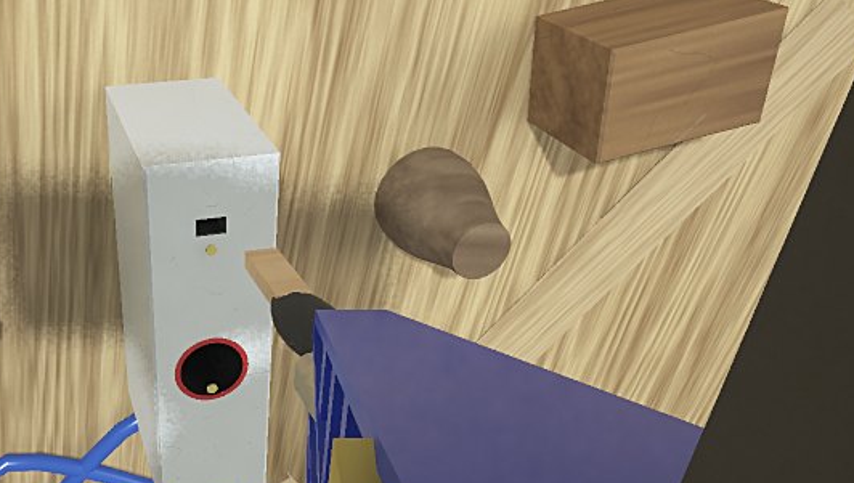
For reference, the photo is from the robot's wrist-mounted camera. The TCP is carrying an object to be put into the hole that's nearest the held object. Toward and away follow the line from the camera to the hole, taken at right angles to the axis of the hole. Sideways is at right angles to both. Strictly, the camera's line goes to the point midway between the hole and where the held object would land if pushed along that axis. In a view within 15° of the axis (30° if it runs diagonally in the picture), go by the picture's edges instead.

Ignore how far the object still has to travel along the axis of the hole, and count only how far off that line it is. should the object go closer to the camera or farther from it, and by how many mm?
farther from the camera, 8.1 mm
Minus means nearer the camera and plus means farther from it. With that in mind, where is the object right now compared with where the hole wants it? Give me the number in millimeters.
-8.1 mm
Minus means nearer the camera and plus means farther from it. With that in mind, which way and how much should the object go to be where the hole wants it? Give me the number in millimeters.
+8.1 mm
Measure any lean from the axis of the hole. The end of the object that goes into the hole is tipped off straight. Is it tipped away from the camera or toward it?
away
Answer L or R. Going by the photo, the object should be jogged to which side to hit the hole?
L
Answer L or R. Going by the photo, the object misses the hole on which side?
R
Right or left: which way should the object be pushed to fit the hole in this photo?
It should be pushed to the left.
